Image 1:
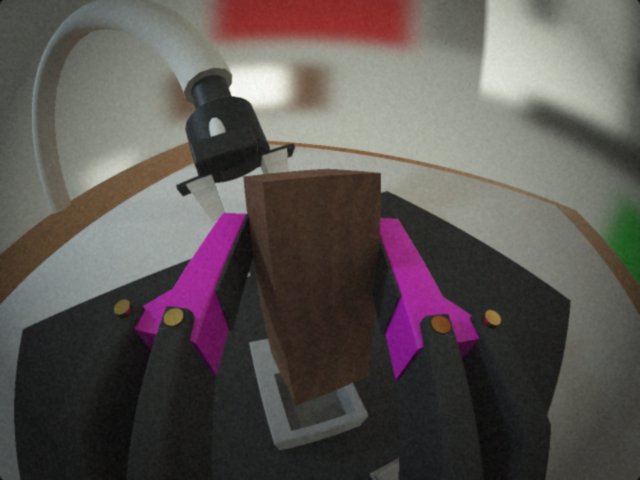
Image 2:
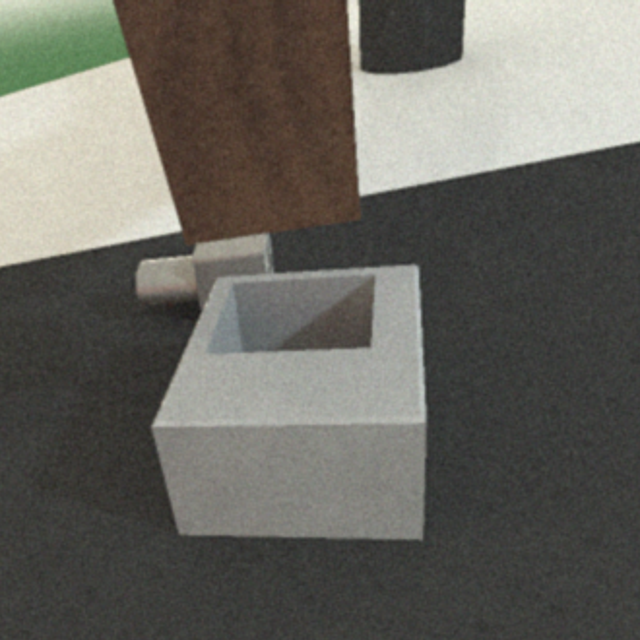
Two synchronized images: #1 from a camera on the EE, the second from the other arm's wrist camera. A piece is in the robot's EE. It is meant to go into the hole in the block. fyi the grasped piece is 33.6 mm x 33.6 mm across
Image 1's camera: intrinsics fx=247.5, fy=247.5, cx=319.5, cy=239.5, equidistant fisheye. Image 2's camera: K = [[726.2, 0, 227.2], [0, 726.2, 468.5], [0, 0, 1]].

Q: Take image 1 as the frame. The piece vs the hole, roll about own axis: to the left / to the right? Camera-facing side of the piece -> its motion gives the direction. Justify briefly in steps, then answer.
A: Across its tip, its midline runs from (282, 377) to (349, 353)
Matched to the hole, that would run from (280, 374) to (350, 355)
So it's rolled about 6° to the right
Answer: Right
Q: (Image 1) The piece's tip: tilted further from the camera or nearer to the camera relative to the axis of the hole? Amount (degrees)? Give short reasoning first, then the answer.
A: Tip at (316, 365)
50 mm back along its center line: (309, 267)
If it were straight, that would be at (322, 292)
The difference has a component of 28.8 px further from the camera
At about 2.14 px/mm, that's 28.8 / 2.14 = 13.5 mm
Its rear end leans asin(13.5 / 50) = 16° that way, so its tip points nearer to the camera
Answer: Nearer, 16°
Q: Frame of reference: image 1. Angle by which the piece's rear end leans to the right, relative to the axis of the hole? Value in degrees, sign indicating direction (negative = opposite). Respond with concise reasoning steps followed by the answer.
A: Tip at (316, 365)
50 mm back along its center line: (309, 267)
If it were straight, that would be at (322, 292)
The difference has a component of 16.0 px to the left
At about 3.08 px/mm, that's 16.0 / 3.08 = 5.2 mm
Its rear end leans asin(5.2 / 50) = 6° that way, so its tip points to the right
Answer: -6
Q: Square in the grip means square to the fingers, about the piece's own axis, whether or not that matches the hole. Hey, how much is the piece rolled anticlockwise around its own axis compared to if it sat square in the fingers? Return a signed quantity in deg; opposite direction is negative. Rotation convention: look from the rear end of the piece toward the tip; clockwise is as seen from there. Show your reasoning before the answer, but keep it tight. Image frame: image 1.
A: Across its tip, its midline runs from (282, 377) to (349, 353)
Square in the fingers, that would run from (280, 366) to (353, 362)
So it's rolled about 24° anticlockwise
Answer: 24
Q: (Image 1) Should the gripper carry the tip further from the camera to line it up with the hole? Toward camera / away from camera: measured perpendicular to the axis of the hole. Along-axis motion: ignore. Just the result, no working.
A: No
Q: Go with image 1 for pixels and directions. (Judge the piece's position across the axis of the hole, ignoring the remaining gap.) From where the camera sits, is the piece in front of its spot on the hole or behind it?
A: behind
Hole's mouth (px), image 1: (313, 393)
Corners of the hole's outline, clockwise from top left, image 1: (273, 374), (332, 358), (356, 410), (291, 431)
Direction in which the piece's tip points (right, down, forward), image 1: [0.04, 0.94, 0.33]
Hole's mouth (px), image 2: (294, 312)
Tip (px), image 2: (271, 180)
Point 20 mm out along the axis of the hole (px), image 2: (286, 227)
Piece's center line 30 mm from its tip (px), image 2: (244, 24)
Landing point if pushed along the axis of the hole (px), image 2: (285, 318)
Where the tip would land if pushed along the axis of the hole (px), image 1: (314, 388)
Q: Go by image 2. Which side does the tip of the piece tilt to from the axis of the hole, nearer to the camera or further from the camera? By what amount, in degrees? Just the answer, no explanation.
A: Further, 16°
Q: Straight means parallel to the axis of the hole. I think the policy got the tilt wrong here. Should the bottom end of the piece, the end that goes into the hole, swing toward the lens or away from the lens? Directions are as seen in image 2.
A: toward
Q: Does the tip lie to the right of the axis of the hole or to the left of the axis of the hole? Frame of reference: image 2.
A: Left
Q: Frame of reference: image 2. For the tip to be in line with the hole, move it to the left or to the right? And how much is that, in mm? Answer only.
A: Right, 2.2 mm
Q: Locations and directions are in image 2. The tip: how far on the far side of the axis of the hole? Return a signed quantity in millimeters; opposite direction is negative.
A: -2.4
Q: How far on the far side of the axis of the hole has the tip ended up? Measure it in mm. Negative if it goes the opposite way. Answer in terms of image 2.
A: -2.4
